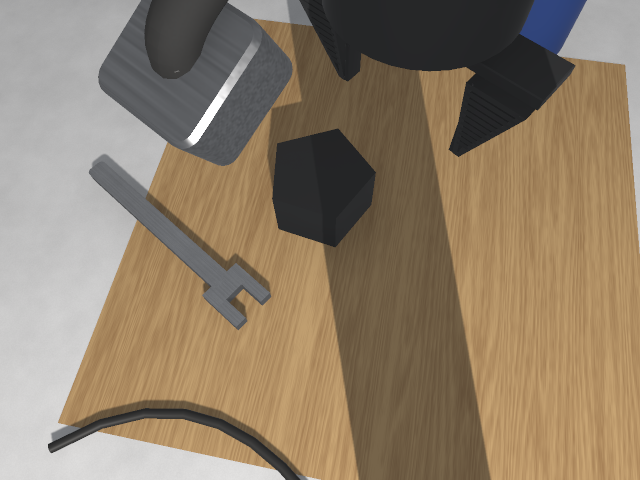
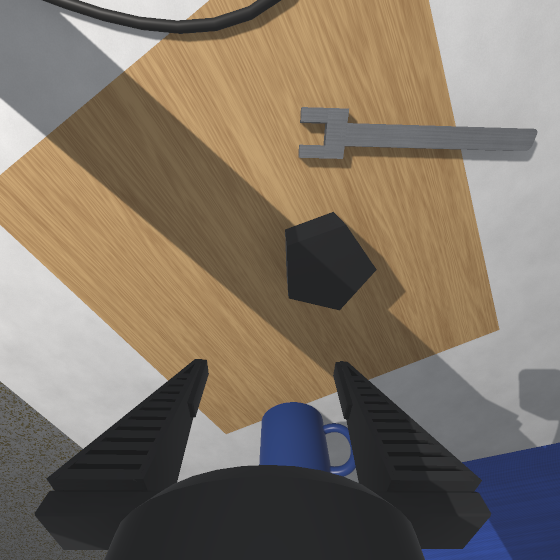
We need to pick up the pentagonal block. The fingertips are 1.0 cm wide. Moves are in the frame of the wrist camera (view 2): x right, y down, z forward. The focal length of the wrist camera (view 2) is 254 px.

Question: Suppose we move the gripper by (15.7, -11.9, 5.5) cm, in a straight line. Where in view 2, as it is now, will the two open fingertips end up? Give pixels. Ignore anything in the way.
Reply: (440, 181) and (527, 184)

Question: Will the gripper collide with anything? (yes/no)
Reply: no

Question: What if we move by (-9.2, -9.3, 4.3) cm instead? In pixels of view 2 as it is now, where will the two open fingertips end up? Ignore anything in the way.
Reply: (94, 212) and (190, 215)

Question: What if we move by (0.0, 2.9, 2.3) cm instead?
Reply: (218, 400) and (326, 402)
